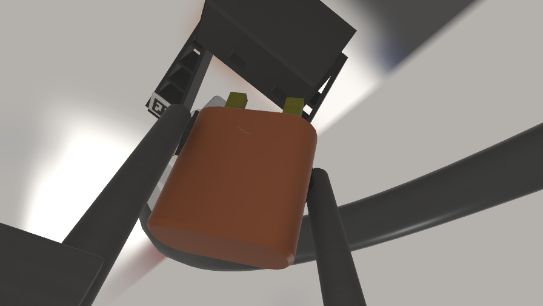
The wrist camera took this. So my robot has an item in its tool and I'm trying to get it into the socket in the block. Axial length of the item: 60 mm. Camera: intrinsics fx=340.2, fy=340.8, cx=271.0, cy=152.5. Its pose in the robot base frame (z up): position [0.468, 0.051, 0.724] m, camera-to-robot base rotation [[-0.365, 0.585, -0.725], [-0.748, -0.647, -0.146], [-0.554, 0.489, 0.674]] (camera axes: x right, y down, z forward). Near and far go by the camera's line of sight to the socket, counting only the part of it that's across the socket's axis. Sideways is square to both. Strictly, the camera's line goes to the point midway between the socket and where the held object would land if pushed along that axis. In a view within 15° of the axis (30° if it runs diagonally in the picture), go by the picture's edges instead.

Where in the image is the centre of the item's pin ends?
(267, 97)
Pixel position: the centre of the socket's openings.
(258, 77)
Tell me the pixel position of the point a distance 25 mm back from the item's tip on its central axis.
(249, 150)
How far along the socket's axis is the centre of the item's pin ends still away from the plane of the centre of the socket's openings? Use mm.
7.7 mm
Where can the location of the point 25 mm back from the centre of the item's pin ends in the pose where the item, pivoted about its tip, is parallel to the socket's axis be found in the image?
(229, 142)
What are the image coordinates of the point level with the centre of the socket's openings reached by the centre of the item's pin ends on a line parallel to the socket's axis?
(277, 85)
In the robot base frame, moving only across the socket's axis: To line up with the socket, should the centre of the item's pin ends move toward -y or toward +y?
+y
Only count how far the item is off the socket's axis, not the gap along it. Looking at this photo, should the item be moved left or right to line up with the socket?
It should be moved left.
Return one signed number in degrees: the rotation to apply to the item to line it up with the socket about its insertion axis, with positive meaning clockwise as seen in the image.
30
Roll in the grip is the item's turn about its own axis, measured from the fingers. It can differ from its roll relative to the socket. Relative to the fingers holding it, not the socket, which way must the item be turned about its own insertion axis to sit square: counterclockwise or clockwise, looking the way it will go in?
Clockwise
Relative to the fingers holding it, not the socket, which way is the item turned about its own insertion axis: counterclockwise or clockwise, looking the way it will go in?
Counterclockwise
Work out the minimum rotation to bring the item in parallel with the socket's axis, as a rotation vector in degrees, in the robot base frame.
[-4, -7, 15]
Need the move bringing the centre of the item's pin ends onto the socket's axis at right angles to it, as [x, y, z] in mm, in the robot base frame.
[-1.1, 7.5, 3.9]
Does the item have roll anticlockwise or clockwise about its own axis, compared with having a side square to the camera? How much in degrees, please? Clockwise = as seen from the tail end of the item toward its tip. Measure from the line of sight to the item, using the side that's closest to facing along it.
anticlockwise, 19°
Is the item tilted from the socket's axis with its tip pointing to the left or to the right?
left
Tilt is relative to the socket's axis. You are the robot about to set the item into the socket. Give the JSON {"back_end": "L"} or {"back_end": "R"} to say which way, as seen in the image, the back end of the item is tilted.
{"back_end": "R"}
